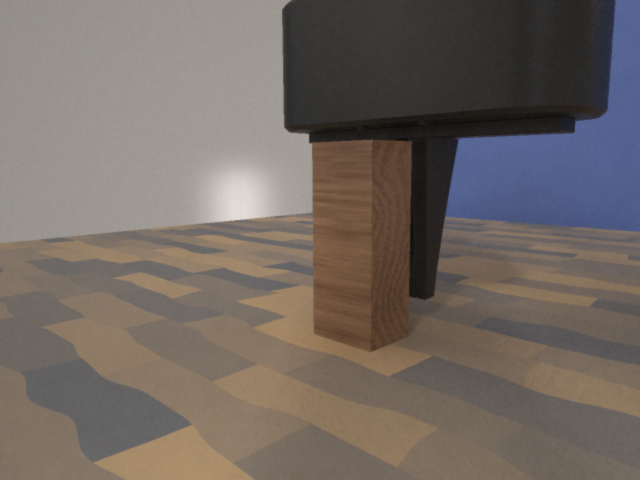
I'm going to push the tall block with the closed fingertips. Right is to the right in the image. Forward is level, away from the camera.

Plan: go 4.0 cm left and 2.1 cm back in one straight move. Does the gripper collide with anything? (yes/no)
yes
